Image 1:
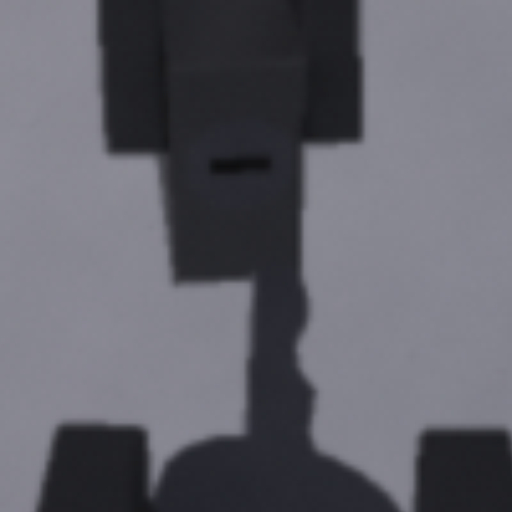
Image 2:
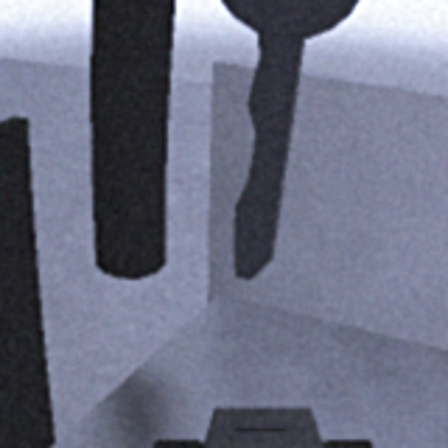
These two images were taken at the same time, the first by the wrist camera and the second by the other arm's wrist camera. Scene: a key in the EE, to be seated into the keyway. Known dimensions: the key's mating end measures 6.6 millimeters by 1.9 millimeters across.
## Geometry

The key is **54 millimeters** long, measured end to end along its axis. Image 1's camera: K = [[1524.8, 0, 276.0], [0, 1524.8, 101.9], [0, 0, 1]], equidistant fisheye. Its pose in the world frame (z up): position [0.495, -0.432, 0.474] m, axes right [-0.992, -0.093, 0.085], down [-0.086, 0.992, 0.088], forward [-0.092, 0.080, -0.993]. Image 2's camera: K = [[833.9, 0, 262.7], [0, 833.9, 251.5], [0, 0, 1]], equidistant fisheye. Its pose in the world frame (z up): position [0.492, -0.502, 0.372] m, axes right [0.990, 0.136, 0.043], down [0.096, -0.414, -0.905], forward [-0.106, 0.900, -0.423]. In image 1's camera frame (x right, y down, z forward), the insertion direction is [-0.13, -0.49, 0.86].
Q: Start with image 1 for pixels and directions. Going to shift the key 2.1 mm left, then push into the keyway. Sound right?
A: Not yet. Tilt the key's tail end 6.7° right and 8.6° away from the camera, pivoting on its tip. Twist it 15.8° counterclockwise, as seen from its tail end. Then make that move, and push it straight in.

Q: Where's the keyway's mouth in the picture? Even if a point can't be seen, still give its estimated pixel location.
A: (240, 164)

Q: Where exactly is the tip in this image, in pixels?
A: (285, 270)

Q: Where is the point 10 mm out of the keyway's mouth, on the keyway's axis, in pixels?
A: (251, 213)

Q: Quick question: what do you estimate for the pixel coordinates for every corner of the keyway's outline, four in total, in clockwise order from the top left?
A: (210, 158), (270, 155), (270, 170), (211, 174)

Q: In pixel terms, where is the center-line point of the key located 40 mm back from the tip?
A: (282, 508)

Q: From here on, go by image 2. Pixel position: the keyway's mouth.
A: (260, 429)

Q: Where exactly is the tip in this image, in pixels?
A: (244, 277)

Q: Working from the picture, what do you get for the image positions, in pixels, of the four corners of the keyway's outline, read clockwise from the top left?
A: (236, 428), (285, 428), (286, 431), (235, 431)

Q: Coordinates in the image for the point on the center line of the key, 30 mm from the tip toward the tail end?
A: (276, 56)

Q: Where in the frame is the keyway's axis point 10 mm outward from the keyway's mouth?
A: (260, 357)

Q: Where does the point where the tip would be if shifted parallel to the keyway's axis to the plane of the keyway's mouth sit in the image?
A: (244, 429)

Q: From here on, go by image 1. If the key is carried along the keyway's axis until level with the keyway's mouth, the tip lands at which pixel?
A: (259, 163)
